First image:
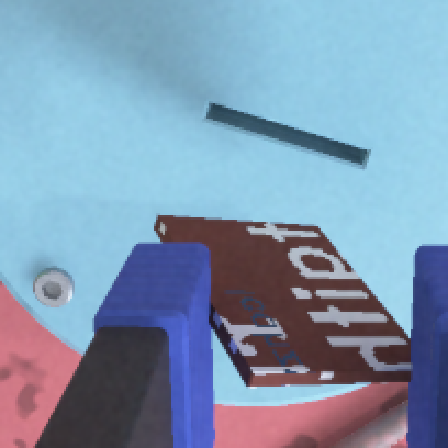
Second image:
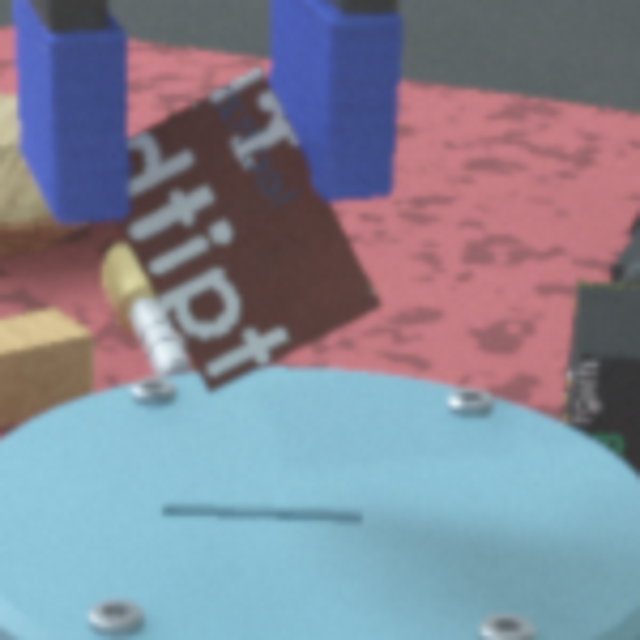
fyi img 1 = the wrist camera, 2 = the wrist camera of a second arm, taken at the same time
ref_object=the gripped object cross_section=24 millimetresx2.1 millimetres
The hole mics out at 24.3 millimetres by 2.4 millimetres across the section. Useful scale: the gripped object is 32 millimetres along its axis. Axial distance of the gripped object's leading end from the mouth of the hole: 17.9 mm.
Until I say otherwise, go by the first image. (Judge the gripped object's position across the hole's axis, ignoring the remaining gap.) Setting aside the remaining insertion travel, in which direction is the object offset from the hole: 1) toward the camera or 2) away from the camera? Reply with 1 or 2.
2

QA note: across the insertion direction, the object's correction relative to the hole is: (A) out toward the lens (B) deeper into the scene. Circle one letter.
A

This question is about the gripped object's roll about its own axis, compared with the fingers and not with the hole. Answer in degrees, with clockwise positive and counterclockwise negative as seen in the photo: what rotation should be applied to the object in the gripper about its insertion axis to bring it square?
-20°

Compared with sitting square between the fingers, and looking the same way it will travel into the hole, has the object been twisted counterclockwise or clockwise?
clockwise

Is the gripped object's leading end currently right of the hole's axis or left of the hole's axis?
Left

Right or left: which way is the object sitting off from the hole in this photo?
left

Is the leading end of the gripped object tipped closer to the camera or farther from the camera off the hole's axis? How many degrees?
9° closer

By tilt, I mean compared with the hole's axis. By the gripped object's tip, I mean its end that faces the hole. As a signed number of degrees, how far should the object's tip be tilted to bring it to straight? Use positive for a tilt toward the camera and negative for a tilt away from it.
-9°
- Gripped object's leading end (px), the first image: (238, 226)
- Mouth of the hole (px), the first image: (286, 134)
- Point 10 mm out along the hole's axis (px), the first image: (283, 151)
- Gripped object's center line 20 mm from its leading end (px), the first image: (301, 313)
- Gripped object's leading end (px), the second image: (295, 349)
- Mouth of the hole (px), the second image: (264, 512)
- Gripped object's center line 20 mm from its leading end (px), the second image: (218, 205)
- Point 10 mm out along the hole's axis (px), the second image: (267, 439)
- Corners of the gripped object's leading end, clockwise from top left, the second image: (211, 390), (381, 303), (381, 308), (209, 394)
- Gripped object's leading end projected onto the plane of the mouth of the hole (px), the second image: (289, 480)
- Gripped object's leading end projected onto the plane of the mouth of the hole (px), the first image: (249, 188)

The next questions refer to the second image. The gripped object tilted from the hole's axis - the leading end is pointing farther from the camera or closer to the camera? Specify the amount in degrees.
7° closer
